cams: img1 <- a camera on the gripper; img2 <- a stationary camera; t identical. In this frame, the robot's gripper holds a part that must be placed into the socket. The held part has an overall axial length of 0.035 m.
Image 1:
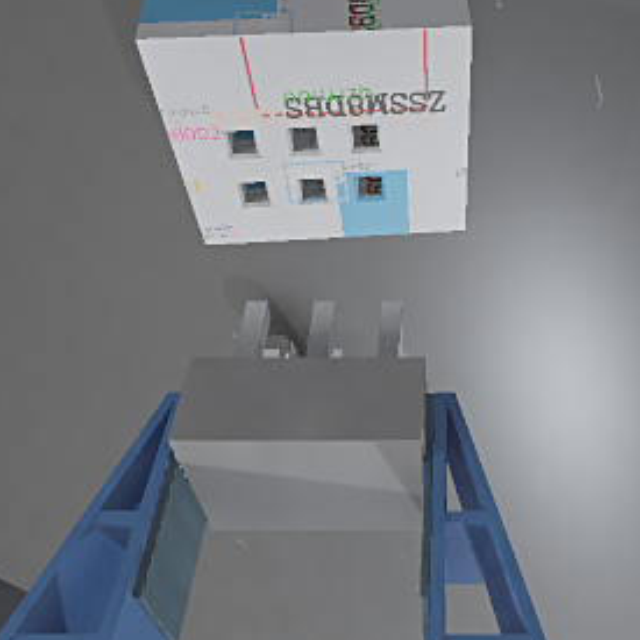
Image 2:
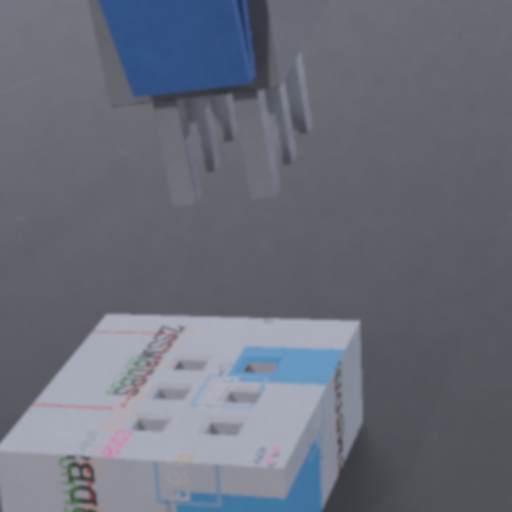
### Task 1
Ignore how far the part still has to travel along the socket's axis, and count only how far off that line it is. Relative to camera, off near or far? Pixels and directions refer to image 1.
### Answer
Far
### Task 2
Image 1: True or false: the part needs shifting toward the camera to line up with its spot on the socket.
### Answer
True
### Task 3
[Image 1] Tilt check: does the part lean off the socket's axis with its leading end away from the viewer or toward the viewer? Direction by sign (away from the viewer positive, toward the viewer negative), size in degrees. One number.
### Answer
4
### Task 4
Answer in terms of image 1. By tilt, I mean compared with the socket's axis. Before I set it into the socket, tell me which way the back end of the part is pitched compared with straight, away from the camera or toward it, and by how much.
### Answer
Toward the camera by 4°
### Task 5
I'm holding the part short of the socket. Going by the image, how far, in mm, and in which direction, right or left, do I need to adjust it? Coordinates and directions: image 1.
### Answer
4.0 mm, left
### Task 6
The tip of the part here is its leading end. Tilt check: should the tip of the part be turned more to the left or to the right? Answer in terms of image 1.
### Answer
left
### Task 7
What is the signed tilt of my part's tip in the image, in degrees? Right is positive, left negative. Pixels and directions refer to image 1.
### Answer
6°
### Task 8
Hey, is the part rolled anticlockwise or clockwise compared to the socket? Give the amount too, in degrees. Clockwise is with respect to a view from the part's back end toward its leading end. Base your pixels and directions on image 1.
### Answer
anticlockwise, 1 degree
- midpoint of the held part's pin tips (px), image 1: [330, 333]
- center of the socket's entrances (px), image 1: [308, 167]
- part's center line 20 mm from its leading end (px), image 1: [318, 416]
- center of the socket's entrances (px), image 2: [205, 392]
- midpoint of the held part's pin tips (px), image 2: [244, 164]
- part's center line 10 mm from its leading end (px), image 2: [233, 103]
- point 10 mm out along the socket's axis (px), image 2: [201, 336]
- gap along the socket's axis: 0.0376 m
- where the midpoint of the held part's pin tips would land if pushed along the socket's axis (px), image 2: [256, 387]
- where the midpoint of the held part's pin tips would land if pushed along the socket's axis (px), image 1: [328, 197]
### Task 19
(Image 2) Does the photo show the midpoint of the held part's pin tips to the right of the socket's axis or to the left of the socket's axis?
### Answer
right
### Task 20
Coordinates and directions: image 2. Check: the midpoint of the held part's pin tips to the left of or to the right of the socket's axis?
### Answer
right
